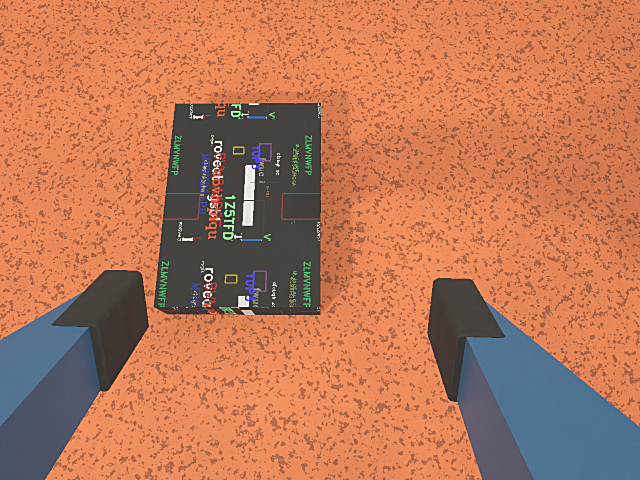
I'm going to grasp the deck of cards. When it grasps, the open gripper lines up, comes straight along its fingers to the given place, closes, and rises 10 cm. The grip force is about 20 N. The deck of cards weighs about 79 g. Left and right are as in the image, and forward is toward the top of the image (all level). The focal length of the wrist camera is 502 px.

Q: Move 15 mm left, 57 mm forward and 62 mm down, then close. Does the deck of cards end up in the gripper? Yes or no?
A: No

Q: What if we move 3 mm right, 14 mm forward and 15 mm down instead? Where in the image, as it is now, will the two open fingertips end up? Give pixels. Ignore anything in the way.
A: [179, 263] and [426, 269]
